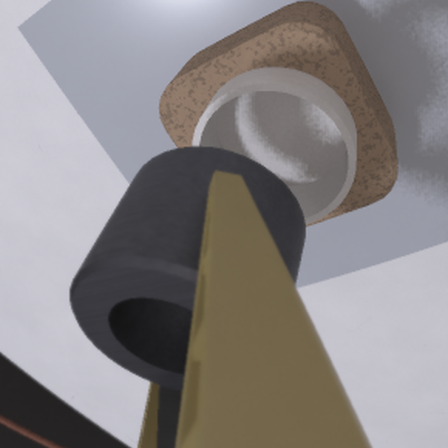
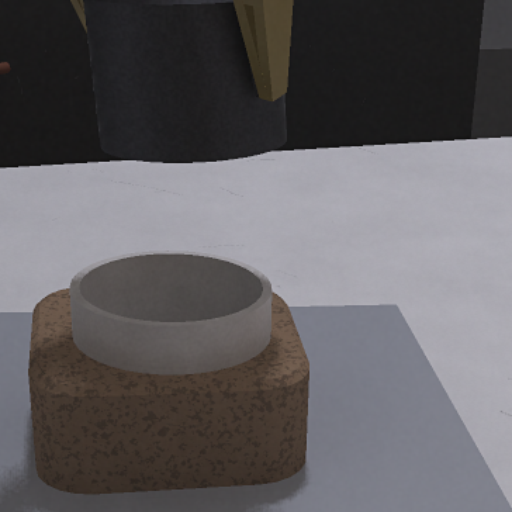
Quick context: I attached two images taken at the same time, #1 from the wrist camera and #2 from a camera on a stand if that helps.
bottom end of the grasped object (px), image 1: [214, 222]
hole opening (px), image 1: [272, 161]
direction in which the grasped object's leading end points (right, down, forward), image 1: [0.28, -0.60, 0.74]
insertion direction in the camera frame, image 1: [0.27, -0.53, 0.80]
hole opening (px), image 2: [172, 285]
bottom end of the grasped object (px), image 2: [195, 141]
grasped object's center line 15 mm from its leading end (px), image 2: [188, 64]
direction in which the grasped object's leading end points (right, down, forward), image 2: [0.00, 0.90, 0.43]
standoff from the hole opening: 29 mm
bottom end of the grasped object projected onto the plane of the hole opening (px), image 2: [196, 276]
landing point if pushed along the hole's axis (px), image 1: [244, 151]

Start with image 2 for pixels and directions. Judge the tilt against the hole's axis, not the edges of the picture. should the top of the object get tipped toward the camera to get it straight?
yes

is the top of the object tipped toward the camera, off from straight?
no

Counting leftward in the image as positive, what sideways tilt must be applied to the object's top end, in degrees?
-4.3°

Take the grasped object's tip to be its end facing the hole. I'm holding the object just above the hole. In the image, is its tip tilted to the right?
Yes

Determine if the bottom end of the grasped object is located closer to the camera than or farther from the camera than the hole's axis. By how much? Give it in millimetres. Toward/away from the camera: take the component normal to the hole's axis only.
5 mm farther
